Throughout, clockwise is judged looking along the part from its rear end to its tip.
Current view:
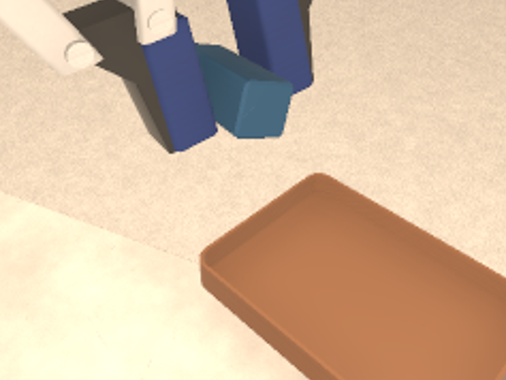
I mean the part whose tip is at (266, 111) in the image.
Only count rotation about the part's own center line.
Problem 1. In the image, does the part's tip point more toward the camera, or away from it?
toward
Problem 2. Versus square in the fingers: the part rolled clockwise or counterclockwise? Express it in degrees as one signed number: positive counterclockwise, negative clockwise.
28
